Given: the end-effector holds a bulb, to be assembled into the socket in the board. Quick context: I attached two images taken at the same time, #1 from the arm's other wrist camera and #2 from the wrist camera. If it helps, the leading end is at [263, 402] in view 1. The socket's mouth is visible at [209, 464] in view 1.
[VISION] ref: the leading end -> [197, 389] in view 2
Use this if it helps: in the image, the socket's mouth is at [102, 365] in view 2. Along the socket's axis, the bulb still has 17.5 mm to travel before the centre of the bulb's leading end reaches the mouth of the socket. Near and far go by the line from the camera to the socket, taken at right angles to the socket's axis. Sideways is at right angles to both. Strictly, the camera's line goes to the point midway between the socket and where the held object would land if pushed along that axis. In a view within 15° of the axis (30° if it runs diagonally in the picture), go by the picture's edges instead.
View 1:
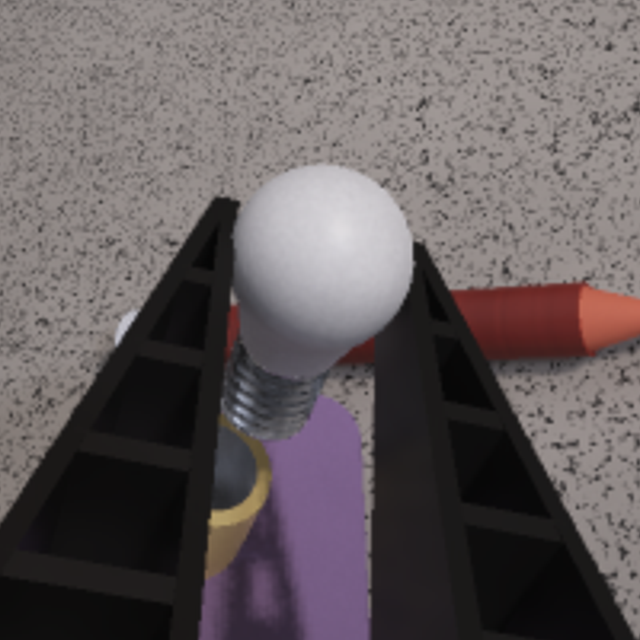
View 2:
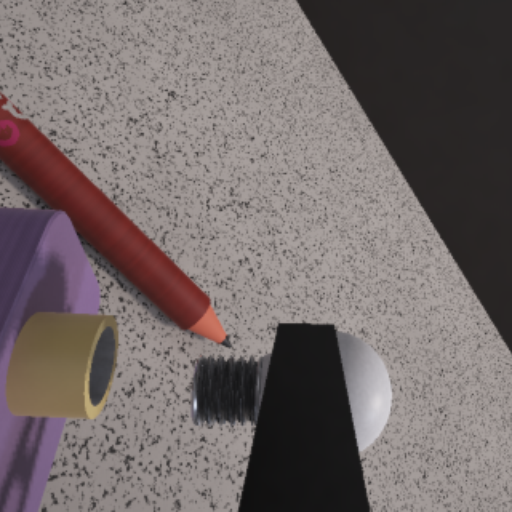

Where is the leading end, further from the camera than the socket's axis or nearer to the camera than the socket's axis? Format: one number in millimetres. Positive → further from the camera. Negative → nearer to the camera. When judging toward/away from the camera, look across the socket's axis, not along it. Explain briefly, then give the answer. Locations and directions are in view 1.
View 1: leading end at [263, 402], socket at [209, 464]
View 2: leading end at [197, 389], socket at [102, 365]
Let g be the gap along the axis, d the offset away from view 1's camera, and s the offset to the right in view 1
s ≈ 2.8 mm
In view 1 it looks 9.1 mm out along the axis: 0.61 g + 0.79 d - 0.01 s = 9.1
In view 2 it looks 17.1 mm out along the axis: 0.96 g + 0.17 d + 0.22 s = 17.1
Solving: g = 17.5 mm, d = -2.0 mm
Answer: -2.0
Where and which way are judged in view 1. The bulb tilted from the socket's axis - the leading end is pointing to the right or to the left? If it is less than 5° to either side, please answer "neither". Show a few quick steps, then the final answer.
Leading end at [263, 402]
30 mm back along its center line: [333, 225]
If it were straight, that would be at [347, 230]
The difference has a component of 14.7 px to the left
At about 9.18 px/mm, that's 14.7 / 9.18 = 1.6 mm
Its tail end leans asin(1.6 / 30) = 3° that way, so its leading end points to the right
Answer: neither
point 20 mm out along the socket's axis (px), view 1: [254, 368]
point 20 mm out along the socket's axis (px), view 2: [212, 370]
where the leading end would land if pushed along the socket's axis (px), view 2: [100, 385]
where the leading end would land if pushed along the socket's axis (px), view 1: [222, 486]
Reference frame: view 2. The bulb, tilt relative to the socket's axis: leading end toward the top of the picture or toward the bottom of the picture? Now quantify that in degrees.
2° down
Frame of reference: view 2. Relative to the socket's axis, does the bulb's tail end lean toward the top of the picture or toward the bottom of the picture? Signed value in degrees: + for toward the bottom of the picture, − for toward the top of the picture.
-2
